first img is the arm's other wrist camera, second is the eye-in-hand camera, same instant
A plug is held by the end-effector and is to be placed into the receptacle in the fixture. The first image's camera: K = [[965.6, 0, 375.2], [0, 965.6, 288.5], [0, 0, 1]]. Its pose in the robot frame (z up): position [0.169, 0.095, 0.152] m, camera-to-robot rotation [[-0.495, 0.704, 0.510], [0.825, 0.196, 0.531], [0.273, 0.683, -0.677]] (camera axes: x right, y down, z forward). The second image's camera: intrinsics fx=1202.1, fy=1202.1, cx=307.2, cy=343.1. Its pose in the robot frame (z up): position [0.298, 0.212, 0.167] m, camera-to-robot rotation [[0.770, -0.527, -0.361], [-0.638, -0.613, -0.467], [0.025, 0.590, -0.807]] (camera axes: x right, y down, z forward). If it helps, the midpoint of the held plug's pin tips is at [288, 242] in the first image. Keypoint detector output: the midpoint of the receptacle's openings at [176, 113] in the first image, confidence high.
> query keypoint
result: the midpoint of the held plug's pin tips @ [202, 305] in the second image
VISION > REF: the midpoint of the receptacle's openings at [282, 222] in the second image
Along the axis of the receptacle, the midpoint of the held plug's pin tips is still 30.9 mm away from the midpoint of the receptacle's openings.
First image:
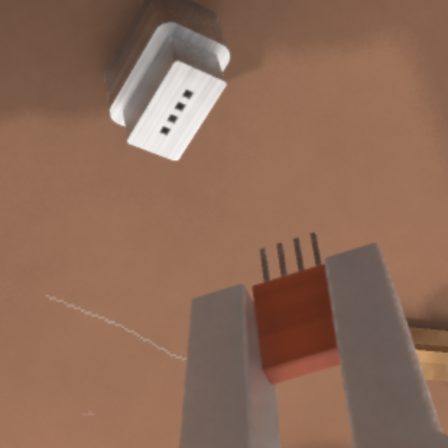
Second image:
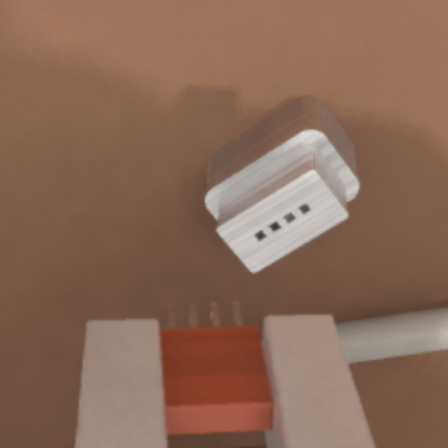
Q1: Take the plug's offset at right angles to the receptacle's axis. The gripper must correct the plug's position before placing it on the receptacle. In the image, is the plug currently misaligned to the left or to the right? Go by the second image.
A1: To the left
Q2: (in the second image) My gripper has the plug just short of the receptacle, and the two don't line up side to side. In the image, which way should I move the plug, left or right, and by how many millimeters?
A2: Right, 9.8 mm
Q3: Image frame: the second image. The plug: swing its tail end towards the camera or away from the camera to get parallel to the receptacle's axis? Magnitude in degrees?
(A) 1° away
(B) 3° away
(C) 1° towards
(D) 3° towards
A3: B
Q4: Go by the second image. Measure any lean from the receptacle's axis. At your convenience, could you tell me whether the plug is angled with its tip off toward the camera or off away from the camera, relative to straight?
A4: Away
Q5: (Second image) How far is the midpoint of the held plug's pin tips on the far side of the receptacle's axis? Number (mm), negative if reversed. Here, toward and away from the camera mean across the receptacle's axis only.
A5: -6.6
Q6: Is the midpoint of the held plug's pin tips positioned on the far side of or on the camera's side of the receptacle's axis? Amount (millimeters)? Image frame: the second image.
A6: Camera's side, 6.6 mm
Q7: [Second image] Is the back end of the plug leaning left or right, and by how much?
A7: Right, 7°
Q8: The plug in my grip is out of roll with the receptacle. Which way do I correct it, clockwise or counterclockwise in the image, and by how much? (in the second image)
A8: Counterclockwise, by 38°.
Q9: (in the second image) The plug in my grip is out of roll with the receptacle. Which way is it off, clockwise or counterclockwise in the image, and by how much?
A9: Clockwise, by 38°.
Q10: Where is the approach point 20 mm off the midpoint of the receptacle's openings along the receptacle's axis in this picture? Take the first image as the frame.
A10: [194, 189]
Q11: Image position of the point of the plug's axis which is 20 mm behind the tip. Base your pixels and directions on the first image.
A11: [305, 353]
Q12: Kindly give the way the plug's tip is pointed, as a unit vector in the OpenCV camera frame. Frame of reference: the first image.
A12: [-0.17, -0.75, 0.64]
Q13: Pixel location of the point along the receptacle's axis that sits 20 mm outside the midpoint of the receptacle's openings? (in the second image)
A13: [283, 302]
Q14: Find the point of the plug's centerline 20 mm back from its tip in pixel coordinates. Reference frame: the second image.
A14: [217, 407]
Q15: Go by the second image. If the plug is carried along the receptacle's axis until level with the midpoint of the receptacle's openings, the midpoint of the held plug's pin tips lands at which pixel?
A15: [212, 178]
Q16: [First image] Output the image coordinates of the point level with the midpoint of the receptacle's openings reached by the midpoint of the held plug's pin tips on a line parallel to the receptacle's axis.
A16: [248, 120]
